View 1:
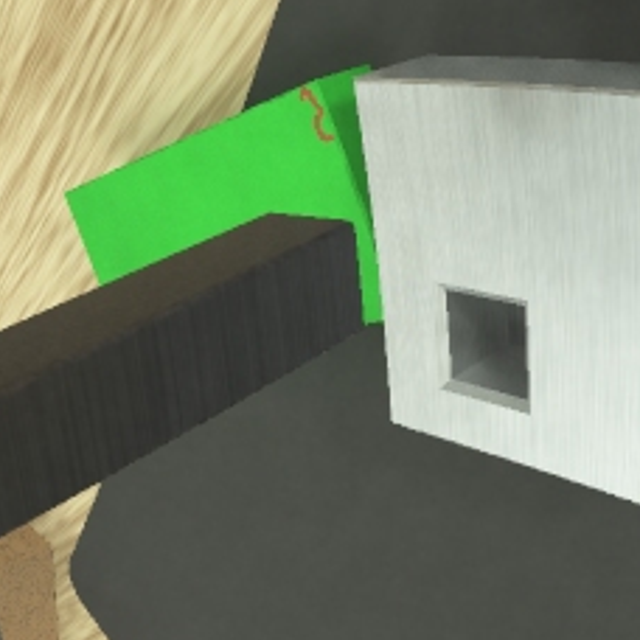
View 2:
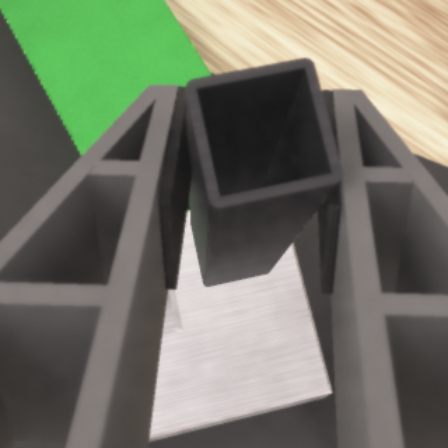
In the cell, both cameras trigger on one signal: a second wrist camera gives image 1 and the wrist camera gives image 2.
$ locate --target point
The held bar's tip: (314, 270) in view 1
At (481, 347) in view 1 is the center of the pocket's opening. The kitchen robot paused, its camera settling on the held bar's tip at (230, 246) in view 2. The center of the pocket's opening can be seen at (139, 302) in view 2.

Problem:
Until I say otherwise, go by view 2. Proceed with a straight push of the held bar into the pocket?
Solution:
Not yet. Tilt the held bar's rear end 2 deg left and 6 deg toward the top of the picture, pivoting on its tip. Shift the held bar 23.2 mm left and 6.0 mm toward the bottom of the picture. Then slide it straight in.

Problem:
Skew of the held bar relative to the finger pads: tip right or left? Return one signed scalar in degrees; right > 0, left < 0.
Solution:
-4

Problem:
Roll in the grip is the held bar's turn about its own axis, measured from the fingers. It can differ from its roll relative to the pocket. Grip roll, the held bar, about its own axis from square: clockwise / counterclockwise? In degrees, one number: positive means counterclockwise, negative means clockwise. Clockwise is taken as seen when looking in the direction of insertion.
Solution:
14
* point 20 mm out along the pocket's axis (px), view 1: (407, 391)
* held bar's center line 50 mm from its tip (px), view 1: (34, 411)
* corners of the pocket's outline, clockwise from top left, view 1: (439, 292), (519, 308), (522, 403), (445, 382)
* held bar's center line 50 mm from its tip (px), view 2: (243, 202)
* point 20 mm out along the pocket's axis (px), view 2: (130, 288)
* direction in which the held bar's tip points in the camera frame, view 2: [-0.06, 0.26, 0.96]
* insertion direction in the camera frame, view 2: [-0.02, 0.36, 0.93]
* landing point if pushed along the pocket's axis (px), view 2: (230, 280)
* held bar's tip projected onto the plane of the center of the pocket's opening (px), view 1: (468, 200)

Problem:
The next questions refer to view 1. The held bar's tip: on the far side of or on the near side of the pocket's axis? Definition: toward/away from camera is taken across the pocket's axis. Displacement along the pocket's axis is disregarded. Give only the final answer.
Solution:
near side

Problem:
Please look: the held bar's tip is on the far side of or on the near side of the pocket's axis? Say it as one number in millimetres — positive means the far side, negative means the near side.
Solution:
-11.7
